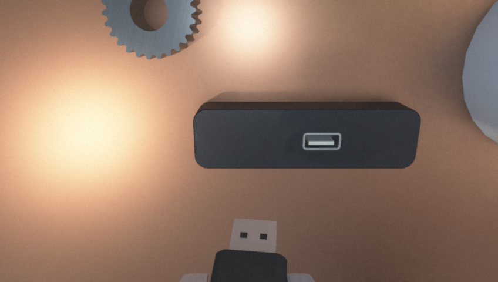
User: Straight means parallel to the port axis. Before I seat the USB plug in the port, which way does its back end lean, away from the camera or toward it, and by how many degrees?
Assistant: Away from the camera, by 18 degrees.

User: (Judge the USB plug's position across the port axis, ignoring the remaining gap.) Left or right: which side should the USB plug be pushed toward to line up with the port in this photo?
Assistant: right

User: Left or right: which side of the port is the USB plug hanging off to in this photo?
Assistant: left

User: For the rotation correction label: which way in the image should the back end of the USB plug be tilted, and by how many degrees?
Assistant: Right, 12°

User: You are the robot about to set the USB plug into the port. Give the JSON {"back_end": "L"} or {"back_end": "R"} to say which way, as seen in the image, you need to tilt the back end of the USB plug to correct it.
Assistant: {"back_end": "R"}

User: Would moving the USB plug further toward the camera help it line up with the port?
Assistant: Yes

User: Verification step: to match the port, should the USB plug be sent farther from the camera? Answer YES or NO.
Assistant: NO

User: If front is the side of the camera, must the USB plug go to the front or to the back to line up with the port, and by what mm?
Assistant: To the front, 3.8 mm.
